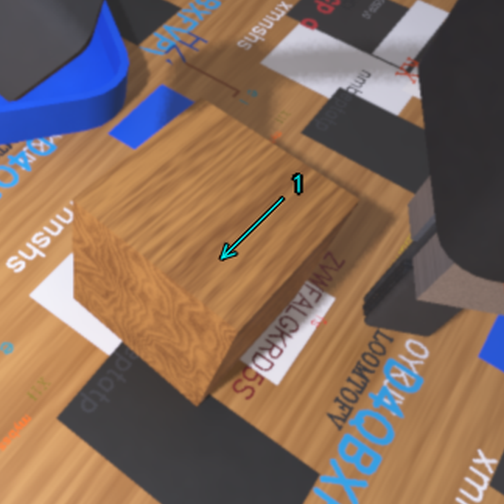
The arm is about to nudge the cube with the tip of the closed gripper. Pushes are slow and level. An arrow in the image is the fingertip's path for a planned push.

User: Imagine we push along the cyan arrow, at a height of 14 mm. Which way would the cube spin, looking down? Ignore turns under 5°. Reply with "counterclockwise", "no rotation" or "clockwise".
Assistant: no rotation
